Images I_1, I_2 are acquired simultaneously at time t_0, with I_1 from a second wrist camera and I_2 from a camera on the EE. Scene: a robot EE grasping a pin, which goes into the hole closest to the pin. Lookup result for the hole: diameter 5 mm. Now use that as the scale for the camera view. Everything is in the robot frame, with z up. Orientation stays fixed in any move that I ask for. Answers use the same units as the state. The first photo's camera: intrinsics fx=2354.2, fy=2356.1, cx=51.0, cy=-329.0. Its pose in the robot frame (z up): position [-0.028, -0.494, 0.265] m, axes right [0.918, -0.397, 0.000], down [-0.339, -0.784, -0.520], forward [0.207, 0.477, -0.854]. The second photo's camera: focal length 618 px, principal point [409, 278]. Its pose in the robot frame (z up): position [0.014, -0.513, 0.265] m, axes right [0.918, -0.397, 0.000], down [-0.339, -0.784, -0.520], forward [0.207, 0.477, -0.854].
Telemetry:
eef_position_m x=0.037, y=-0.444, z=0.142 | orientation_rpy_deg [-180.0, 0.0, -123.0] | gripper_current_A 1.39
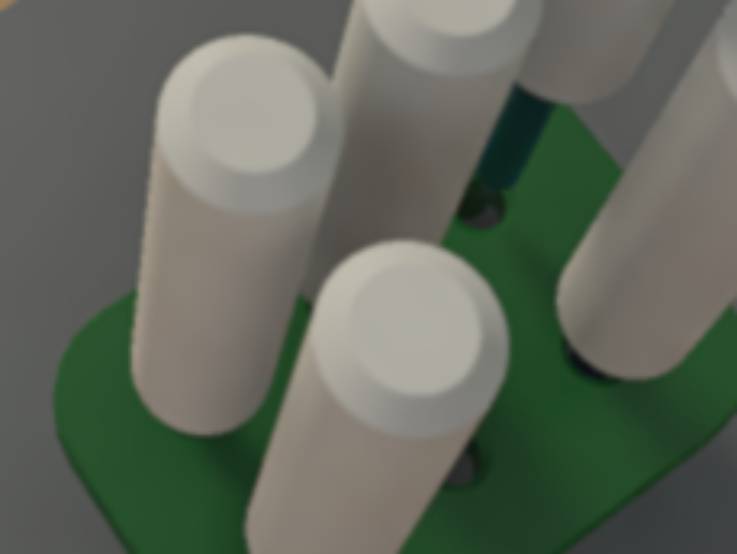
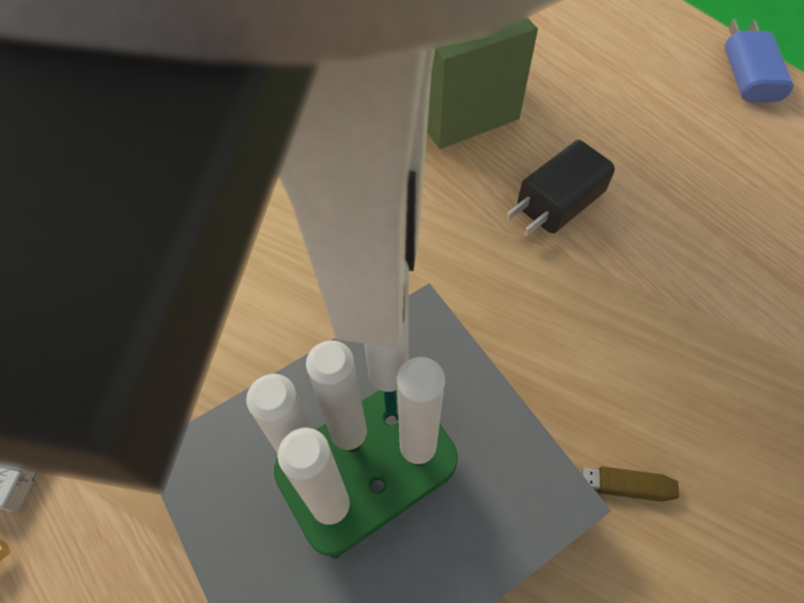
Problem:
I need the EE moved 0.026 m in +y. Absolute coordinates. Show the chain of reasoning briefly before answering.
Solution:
Now at x=0.037, y=-0.444, z=0.142
Move by x=0.000, y=0.026, z=0.000
x: 0.037 + 0.000 = 0.037
y: -0.444 + 0.026 = -0.418
z: 0.142 + 0.000 = 0.142
=> x=0.037, y=-0.418, z=0.142
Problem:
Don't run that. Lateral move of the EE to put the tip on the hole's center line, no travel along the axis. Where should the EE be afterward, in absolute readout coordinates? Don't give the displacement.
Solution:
x=0.037, y=-0.444, z=0.142
